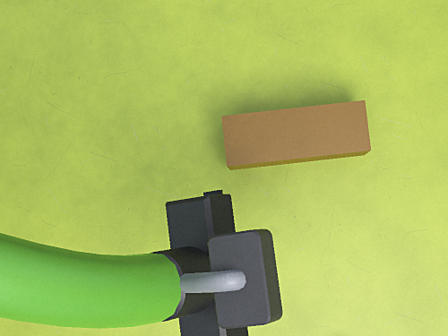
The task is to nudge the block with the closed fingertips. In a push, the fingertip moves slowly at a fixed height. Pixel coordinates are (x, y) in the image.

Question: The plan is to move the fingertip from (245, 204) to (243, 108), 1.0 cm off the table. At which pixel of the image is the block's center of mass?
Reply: (295, 136)

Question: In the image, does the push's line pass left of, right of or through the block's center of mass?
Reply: Left of it

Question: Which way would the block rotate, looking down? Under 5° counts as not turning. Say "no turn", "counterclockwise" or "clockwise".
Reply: clockwise
